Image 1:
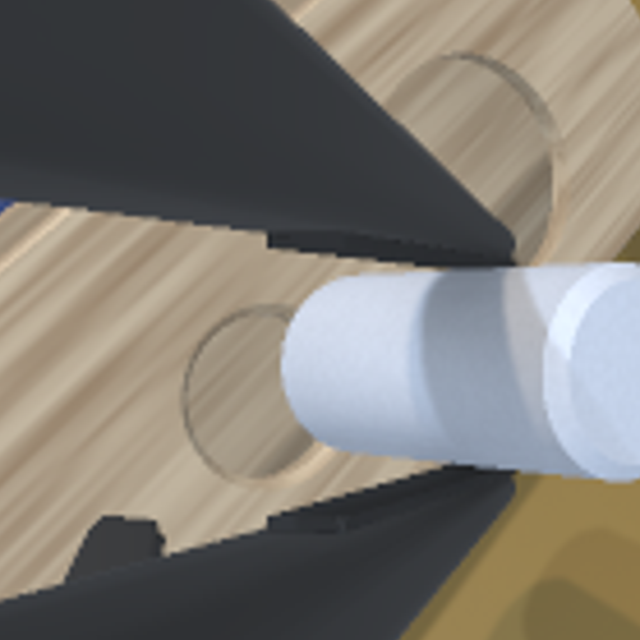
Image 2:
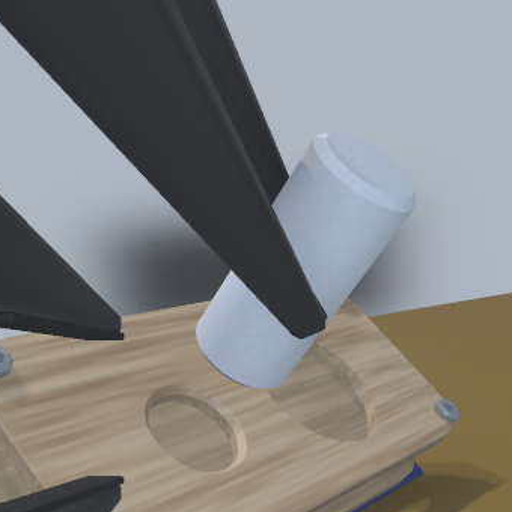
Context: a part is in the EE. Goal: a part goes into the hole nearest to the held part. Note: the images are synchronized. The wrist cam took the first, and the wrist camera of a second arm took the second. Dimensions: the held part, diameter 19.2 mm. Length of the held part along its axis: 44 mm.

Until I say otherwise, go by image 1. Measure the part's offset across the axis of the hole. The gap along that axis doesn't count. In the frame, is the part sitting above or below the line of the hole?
Above
